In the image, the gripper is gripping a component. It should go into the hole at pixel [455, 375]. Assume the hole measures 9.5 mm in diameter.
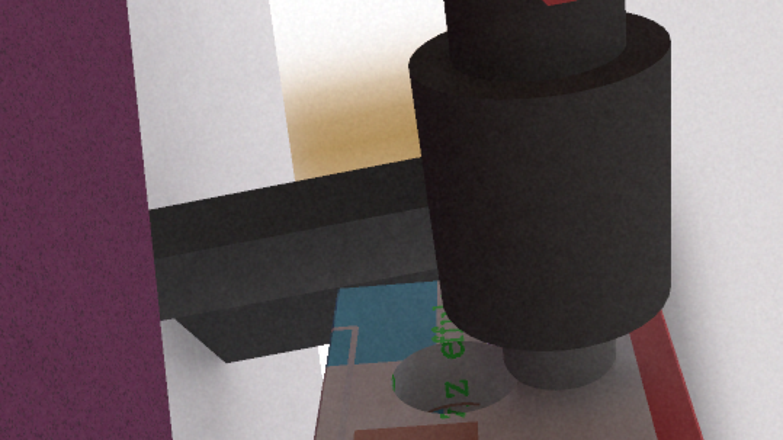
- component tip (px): [560, 358]
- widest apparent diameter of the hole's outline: 128 px
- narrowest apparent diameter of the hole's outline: 72 px
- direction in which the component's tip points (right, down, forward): [0.11, 0.81, 0.58]
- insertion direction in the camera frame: [0.08, 0.82, 0.57]
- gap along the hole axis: 0.3 mm
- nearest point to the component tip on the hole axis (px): [454, 372]
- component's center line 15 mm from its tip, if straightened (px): [553, 169]
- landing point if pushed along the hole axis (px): [560, 361]
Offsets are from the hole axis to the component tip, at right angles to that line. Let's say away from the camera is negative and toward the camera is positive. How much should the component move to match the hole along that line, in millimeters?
+0.9 mm
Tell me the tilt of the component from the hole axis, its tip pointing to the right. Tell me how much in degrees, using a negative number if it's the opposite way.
+2
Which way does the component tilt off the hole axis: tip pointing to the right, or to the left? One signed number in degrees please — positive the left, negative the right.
-2
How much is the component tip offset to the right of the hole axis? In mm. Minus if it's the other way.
+7.8
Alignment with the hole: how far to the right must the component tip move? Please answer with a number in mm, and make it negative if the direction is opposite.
-7.8
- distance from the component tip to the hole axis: 7.9 mm
